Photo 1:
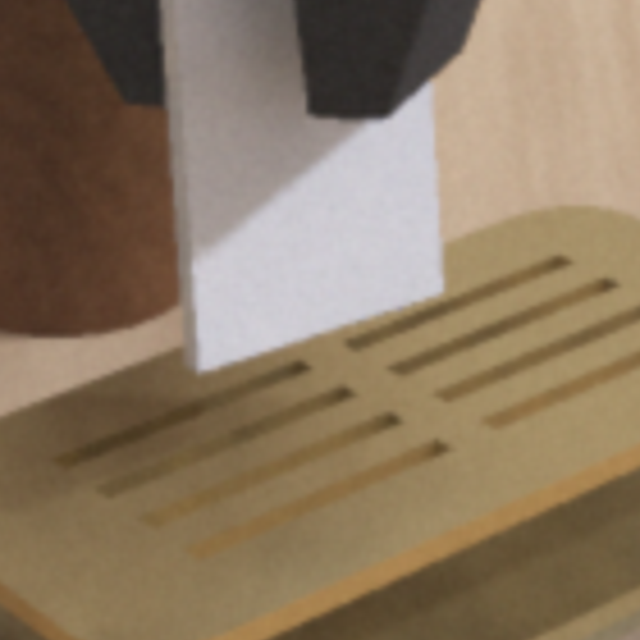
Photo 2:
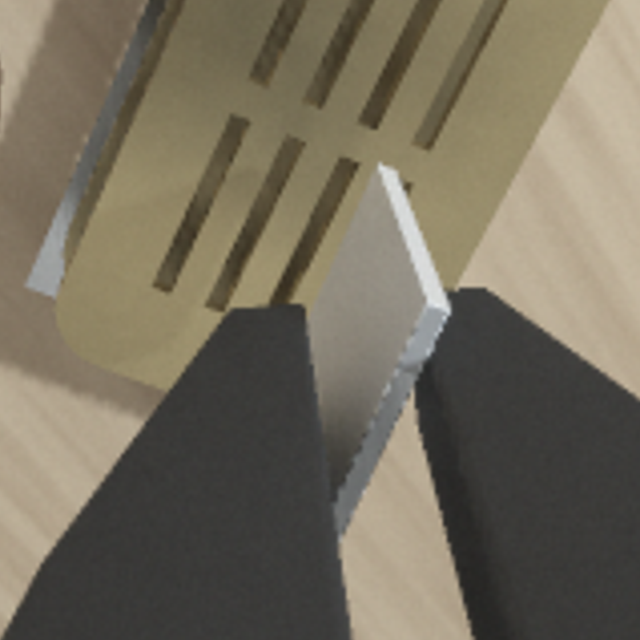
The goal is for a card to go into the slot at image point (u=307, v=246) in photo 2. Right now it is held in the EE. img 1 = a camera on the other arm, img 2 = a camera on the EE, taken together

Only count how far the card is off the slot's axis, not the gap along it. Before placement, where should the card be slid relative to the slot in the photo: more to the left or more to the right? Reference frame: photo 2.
It should be slid more to the left.

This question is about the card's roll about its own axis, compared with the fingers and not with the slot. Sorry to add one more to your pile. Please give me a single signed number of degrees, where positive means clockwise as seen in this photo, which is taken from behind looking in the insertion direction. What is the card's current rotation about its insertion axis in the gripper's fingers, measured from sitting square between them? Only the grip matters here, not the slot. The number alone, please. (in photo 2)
28

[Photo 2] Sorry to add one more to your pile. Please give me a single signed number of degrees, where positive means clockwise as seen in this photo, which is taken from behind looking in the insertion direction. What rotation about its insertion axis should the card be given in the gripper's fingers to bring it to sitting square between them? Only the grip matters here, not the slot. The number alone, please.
-28

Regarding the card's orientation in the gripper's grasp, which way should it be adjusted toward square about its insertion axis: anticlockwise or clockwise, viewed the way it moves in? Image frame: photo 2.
Anticlockwise

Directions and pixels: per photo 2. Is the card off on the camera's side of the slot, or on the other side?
the camera's side

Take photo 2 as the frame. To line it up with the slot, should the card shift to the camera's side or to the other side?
the other side

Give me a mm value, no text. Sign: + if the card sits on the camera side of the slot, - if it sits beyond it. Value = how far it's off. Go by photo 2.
3

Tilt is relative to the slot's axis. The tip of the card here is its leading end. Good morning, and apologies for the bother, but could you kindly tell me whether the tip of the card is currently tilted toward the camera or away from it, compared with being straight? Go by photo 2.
Away

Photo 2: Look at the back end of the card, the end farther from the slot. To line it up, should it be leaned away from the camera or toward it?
Away

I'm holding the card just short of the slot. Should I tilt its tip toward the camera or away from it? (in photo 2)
Toward the camera.
